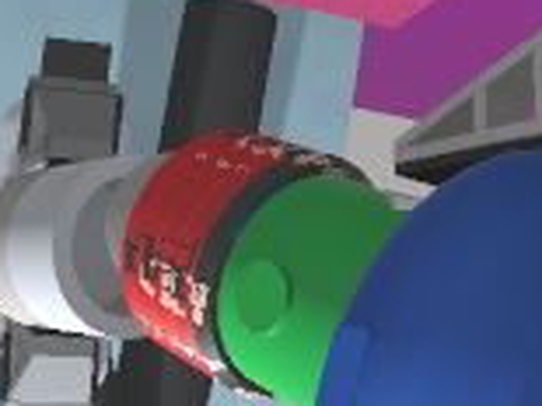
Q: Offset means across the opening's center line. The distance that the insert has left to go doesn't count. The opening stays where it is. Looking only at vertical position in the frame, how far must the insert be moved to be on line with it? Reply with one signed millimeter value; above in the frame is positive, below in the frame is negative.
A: -5.1 mm
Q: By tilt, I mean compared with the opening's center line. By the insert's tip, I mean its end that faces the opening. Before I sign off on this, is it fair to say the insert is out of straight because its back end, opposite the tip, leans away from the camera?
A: No
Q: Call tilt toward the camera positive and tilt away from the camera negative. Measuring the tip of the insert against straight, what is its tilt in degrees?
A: -2°
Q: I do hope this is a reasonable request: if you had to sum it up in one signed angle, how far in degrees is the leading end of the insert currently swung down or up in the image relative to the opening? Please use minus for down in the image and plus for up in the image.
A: +15°
